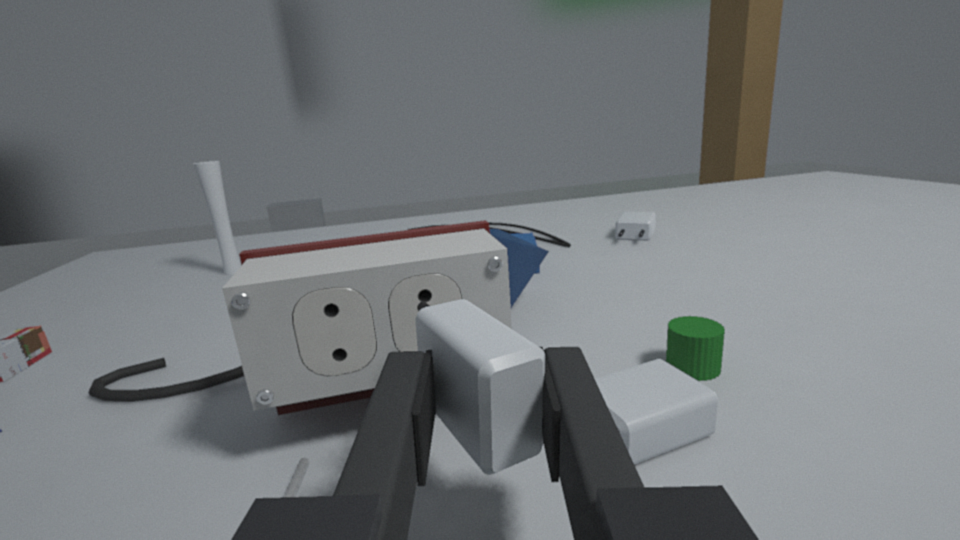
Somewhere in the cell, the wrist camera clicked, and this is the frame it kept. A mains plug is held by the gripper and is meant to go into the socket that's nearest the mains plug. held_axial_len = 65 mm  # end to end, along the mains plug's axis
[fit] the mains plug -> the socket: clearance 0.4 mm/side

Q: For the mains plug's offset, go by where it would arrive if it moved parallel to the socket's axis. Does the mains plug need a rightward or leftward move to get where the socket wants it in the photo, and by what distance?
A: Rightward, 2.9 mm
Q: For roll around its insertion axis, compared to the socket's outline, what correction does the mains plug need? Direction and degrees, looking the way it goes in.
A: Counterclockwise 3°
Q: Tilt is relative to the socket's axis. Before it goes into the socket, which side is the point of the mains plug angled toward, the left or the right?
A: It's angled toward the left.
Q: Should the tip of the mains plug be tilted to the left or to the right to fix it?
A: The tip should be tilted to the right.
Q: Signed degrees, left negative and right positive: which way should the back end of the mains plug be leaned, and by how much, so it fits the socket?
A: -15°
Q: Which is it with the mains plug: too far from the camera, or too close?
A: Too close to the camera, 0.8 mm.
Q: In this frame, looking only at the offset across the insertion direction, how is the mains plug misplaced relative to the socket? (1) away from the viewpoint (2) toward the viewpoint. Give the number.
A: 2
